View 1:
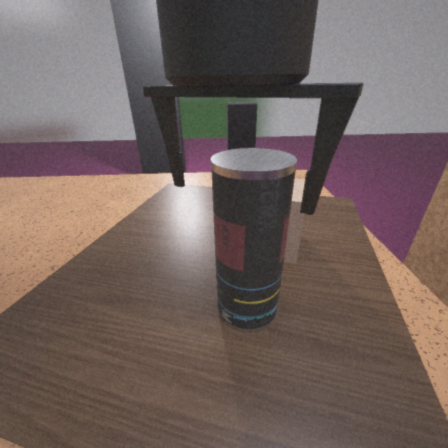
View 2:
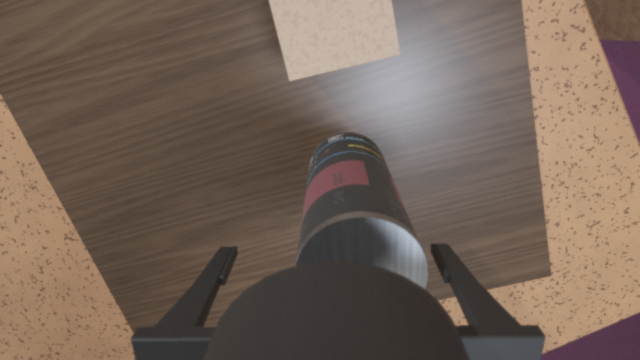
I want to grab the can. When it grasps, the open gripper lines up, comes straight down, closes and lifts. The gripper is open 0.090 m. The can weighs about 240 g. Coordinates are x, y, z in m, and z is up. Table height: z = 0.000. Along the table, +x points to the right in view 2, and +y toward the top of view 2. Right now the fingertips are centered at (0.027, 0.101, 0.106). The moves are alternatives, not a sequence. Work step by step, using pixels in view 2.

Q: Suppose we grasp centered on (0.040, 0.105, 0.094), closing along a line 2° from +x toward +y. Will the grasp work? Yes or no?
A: Open fingertips: (269, 230) and (453, 227)
Their height above the table: 0.094 m
Way in: clear.
The fingers overlap it by 0.040 m from their tips.
Width at the pads: 0.052 m
Once gripped, the pads press on it head-on.
Weight: about 240 g
Center of mass: (352, 207), 0.001 m horizontally from the middle of where it's gripped
The pads can hold that.
Answer: Yes

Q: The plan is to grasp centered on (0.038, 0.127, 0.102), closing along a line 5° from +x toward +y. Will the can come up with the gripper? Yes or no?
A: Open fingertips: (260, 200) and (459, 187)
Their height above the table: 0.102 m
Way in: clear.
The fingers overlap it by 0.032 m from their tips.
They only catch its edge, so the first finger pushes it aside.
Answer: No

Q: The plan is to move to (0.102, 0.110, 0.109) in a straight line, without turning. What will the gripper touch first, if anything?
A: Path of the gripper's tip: (333, 248) to (501, 236)
Height above the table: 0.106 m to 0.109 m
After 0.030 m, a finger hits the can at (299, 245).
Answer: The can
